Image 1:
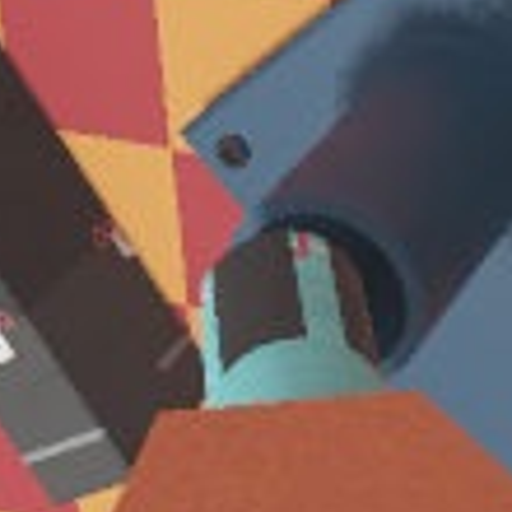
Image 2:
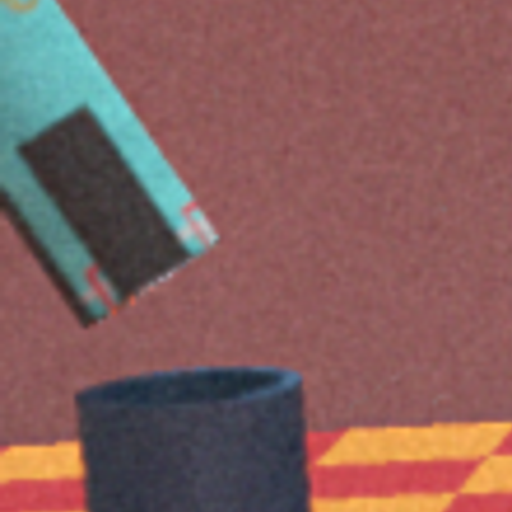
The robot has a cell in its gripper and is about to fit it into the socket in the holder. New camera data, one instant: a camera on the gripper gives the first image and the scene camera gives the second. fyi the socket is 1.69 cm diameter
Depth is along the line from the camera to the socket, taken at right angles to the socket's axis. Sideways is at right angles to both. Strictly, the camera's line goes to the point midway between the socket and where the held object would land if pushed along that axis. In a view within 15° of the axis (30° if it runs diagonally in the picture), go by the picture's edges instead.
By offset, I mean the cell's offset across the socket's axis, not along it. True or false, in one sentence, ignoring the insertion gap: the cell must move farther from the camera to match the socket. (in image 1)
True, it must move farther from the camera.
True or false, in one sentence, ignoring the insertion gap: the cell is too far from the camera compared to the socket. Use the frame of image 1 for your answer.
False, it is not too far from the camera.
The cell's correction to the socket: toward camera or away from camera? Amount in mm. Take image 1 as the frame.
Away from camera, 5.0 mm.
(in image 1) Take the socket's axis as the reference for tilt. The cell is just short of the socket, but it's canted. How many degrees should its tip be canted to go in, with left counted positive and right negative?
-25°
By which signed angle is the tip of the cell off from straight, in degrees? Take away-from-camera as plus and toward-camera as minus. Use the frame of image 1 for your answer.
+18°
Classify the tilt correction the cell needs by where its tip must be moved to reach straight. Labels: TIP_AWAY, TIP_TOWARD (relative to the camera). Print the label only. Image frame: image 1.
TIP_TOWARD
